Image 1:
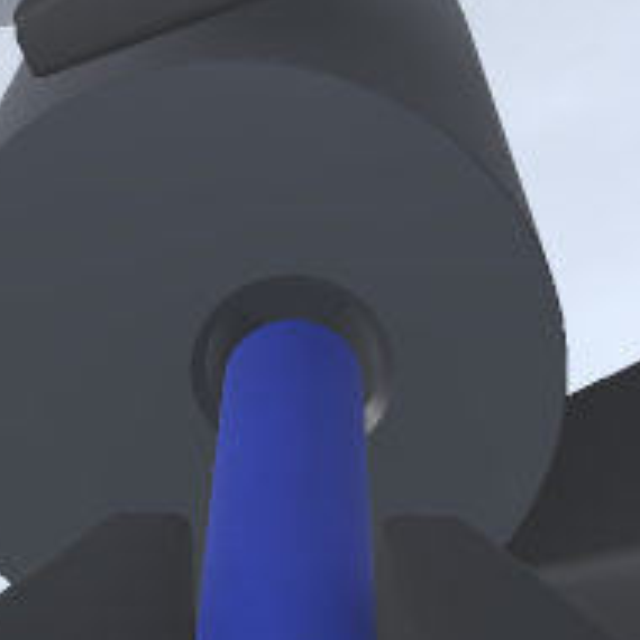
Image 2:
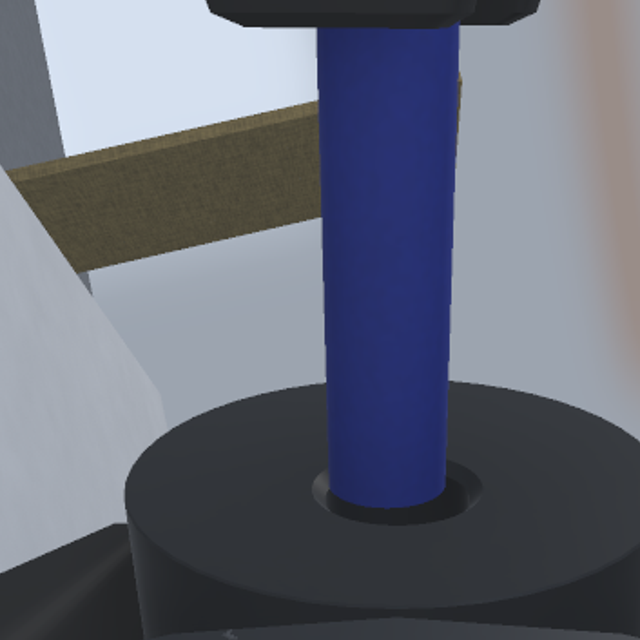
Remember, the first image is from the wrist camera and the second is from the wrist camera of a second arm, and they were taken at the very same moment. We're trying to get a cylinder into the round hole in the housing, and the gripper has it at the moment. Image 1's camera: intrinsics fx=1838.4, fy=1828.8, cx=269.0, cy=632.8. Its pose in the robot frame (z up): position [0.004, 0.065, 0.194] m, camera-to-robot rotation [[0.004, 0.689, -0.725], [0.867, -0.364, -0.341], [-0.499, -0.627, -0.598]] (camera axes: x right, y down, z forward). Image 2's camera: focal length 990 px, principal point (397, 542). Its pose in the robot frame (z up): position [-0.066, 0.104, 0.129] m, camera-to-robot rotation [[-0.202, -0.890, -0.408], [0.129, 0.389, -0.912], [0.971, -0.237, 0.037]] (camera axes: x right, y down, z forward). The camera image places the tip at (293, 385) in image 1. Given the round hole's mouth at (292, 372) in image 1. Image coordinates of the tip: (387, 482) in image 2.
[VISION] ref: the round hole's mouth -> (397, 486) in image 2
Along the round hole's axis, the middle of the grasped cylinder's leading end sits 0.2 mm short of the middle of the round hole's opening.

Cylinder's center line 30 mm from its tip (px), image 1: (287, 620)
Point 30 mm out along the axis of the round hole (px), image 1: (291, 606)
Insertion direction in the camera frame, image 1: [0.01, -0.52, 0.85]
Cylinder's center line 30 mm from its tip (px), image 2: (387, 52)
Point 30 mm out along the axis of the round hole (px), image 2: (397, 56)
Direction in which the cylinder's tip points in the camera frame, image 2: [-0.01, 0.88, 0.47]
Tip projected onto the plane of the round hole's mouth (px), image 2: (387, 484)
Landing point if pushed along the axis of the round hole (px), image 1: (293, 384)
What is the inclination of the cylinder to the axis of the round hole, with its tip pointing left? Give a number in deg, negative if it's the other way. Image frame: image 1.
-0.5
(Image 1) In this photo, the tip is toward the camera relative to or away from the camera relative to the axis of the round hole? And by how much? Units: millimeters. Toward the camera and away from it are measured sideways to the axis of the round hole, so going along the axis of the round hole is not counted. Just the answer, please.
Away, 0.8 mm
